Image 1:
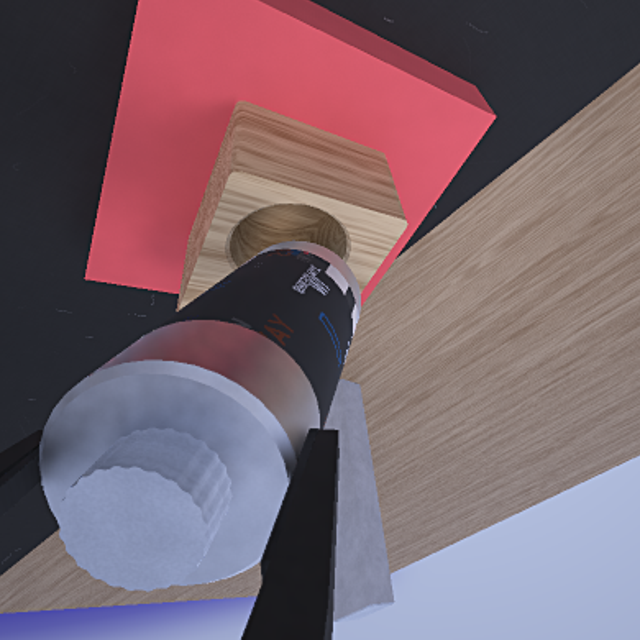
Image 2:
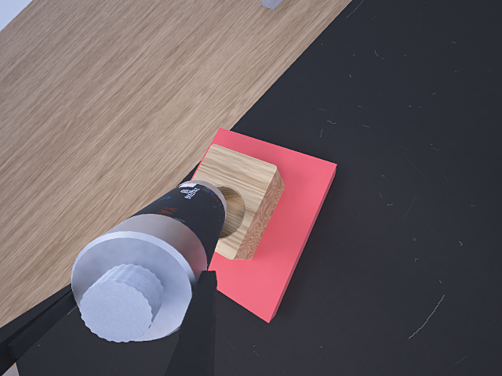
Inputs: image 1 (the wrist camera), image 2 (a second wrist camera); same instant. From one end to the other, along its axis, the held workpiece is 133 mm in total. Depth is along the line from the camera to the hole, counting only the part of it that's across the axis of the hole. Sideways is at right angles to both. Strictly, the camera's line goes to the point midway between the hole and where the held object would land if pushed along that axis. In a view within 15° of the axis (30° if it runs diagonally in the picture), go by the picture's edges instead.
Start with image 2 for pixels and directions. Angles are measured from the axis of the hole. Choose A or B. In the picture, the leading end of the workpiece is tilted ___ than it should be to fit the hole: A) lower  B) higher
B
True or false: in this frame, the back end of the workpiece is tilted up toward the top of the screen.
False
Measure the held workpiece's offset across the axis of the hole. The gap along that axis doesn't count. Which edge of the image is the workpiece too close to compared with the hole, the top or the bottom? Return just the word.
bottom
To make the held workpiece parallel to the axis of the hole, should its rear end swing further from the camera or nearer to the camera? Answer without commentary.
Further
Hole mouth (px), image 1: x=290, y=250
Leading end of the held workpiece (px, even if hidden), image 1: x=300, y=299
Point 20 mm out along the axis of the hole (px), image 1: x=292, y=278
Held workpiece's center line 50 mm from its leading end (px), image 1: x=267, y=345
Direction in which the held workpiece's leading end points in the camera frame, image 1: [0.00, -0.22, 0.97]
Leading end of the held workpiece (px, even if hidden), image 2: x=198, y=208
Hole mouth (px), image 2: x=218, y=211
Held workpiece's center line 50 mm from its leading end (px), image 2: x=182, y=228
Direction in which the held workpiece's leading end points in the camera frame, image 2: [0.00, -0.22, 0.97]
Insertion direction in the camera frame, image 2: [0.27, 0.30, 0.91]
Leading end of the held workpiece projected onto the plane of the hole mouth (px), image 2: x=215, y=215
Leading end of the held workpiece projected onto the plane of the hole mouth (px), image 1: x=296, y=243
